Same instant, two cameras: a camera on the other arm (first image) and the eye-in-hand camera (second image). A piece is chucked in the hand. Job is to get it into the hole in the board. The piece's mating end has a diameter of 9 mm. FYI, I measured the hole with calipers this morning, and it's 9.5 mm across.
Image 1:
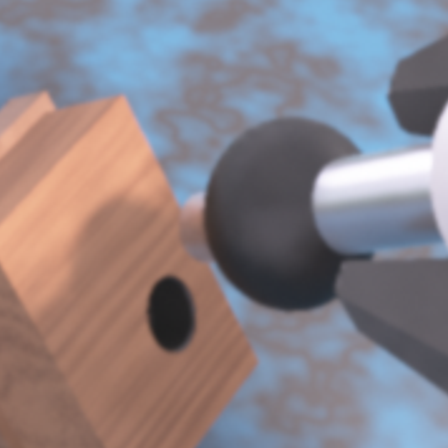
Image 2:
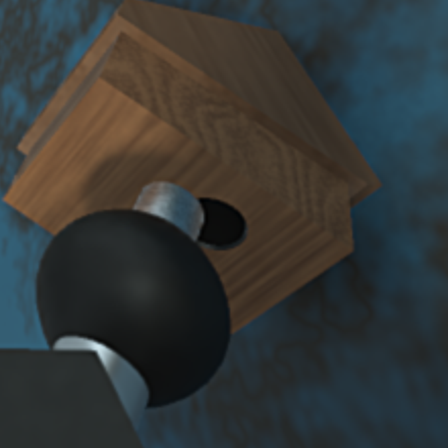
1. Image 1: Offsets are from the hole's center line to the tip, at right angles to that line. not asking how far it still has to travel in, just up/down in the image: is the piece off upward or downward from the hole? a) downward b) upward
b
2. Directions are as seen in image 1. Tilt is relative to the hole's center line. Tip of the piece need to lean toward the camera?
Yes
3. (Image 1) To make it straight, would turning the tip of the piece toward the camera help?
Yes
